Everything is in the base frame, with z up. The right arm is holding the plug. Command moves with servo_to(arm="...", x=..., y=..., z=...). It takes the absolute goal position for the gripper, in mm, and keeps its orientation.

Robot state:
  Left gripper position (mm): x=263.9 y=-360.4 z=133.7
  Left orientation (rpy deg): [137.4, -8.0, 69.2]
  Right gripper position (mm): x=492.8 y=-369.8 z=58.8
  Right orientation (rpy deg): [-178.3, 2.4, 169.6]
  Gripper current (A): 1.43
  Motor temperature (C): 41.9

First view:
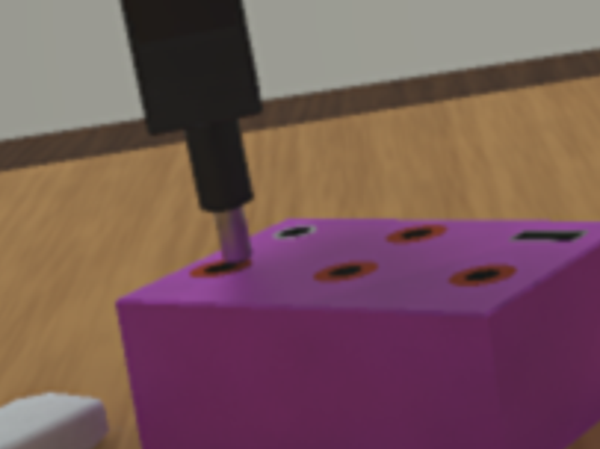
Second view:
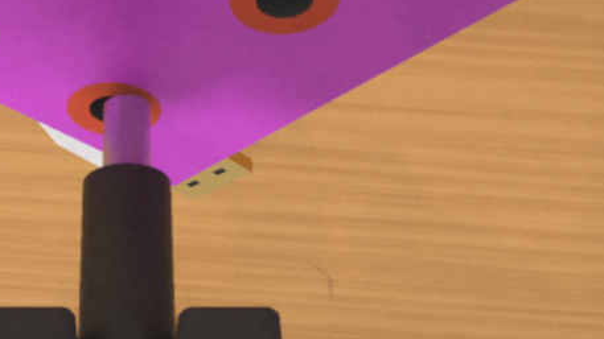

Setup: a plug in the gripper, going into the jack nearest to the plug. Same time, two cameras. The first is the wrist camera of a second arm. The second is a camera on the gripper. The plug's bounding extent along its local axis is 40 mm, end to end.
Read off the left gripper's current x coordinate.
263.9
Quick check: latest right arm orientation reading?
[-178.3, 2.4, 169.6]
